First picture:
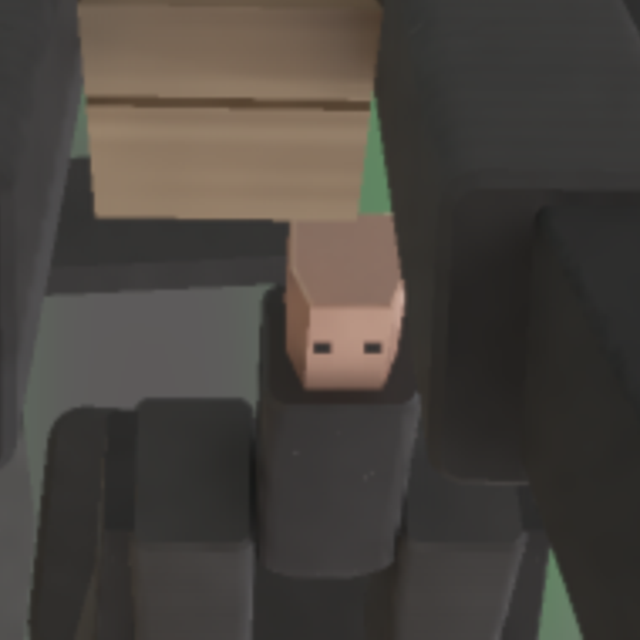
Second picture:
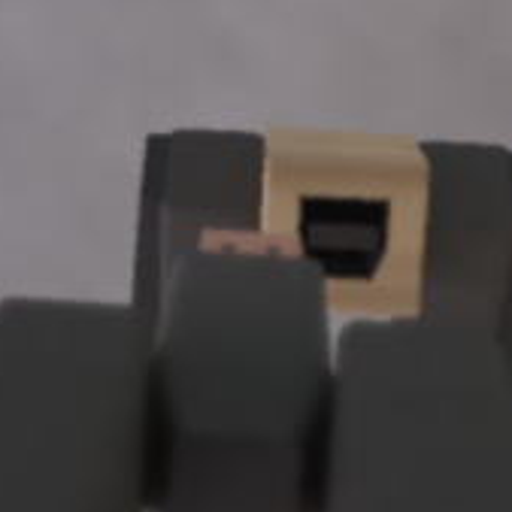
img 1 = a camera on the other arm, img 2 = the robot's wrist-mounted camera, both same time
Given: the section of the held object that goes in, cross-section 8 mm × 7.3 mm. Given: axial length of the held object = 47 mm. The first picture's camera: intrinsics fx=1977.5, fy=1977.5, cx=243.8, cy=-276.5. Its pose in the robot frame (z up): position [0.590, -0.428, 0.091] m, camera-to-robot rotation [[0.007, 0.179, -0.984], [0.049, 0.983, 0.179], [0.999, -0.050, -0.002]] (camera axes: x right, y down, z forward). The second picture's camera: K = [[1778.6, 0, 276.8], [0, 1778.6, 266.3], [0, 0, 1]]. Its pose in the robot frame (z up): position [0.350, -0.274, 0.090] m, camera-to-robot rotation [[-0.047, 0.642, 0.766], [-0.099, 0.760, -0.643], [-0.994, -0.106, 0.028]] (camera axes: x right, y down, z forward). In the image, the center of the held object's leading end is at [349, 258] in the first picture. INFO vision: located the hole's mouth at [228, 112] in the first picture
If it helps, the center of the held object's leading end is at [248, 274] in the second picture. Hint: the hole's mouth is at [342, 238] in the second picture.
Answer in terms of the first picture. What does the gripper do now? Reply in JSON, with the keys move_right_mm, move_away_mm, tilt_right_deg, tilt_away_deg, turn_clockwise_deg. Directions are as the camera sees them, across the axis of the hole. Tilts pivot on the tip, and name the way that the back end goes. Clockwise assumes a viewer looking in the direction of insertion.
{"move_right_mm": -8.5, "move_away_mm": -0.8, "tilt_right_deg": 0, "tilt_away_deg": 4, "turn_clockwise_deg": -1}
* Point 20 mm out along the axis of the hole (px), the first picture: [225, 261]
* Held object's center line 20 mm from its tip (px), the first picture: [335, 393]
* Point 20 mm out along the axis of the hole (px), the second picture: [351, 282]
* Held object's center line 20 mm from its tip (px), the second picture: [243, 347]
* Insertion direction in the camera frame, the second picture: [0.00, -0.20, 0.98]
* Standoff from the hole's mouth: 19.7 mm
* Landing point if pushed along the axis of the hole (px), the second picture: [251, 231]
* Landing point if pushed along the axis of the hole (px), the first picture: [367, 111]
